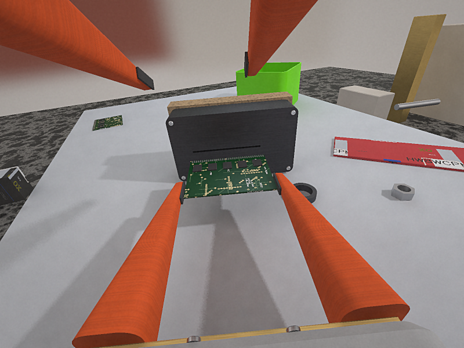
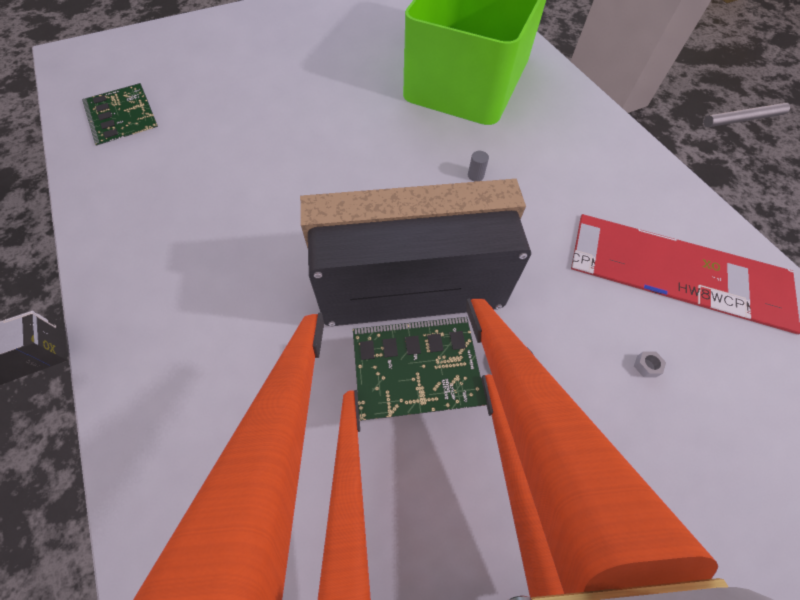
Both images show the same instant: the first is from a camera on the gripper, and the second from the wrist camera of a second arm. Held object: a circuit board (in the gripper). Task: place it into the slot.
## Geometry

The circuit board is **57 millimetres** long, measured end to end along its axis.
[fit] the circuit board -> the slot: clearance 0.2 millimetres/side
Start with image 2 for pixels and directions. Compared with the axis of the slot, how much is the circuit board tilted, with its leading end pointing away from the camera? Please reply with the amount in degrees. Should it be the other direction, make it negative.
0
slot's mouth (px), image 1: x=226, y=149
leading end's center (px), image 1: x=227, y=158
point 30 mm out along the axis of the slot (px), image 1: x=227, y=162
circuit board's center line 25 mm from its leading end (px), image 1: x=228, y=171
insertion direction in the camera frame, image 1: [-0.06, -0.54, 0.84]
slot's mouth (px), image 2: x=406, y=294
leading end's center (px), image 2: x=410, y=323
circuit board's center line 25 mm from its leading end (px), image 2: x=415, y=360
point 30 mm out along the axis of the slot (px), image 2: x=412, y=335
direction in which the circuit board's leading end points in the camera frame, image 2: [-0.12, -0.87, 0.48]
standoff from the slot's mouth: 21.1 mm
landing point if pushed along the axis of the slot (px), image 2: x=406, y=294
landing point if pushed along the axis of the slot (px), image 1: x=226, y=149

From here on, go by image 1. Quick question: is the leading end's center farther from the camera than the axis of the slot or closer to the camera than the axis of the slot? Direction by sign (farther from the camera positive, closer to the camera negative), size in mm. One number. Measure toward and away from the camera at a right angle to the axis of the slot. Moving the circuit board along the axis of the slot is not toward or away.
0.1
